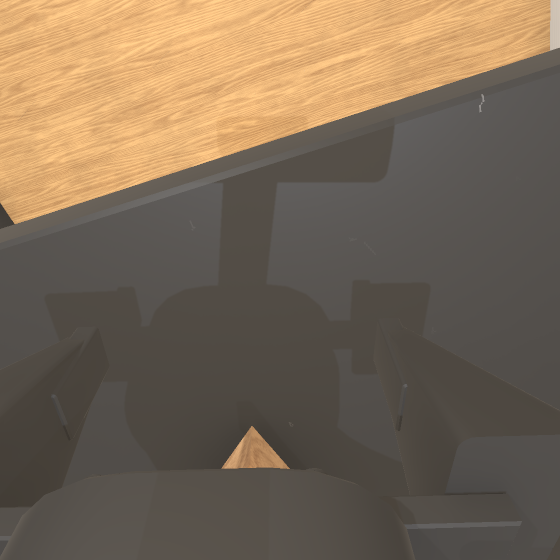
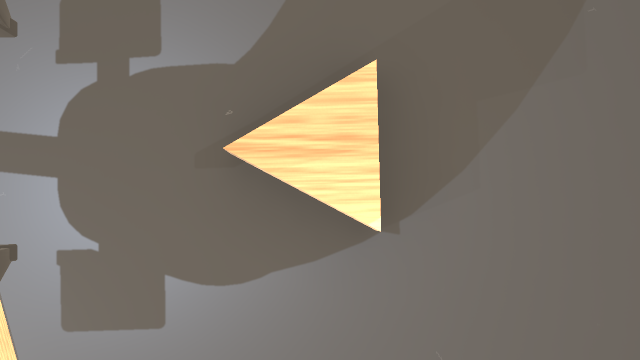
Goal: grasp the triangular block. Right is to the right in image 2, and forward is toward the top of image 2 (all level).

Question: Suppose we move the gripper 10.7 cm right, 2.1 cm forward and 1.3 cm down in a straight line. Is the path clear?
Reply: Yes
